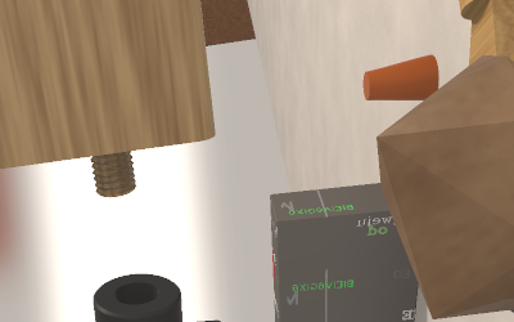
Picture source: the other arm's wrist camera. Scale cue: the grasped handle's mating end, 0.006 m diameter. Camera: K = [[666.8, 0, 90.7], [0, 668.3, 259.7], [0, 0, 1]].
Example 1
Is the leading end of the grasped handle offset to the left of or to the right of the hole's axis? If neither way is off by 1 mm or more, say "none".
left
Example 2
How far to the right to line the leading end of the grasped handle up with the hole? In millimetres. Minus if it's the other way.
+1.6
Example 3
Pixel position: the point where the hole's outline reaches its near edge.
(137, 304)
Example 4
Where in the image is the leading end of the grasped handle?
(116, 189)
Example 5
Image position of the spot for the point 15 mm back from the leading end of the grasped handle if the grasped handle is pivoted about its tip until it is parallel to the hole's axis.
(106, 84)
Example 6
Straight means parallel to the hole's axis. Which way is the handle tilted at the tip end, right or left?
Right
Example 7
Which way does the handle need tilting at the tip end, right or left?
Left
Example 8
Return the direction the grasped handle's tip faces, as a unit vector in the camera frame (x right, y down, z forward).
[0.16, 0.87, 0.46]
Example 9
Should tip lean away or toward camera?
toward
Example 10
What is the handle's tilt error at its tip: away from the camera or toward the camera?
The tip is off by 2° away from the camera.
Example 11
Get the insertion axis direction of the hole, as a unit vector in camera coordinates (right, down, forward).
[0.10, 0.89, 0.44]
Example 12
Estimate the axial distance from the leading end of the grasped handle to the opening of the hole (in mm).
16.5 mm
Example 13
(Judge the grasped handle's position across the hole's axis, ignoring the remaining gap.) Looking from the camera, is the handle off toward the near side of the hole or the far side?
Far side
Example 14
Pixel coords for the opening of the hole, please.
(136, 293)
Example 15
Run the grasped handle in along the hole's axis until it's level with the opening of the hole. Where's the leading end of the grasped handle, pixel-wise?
(125, 289)
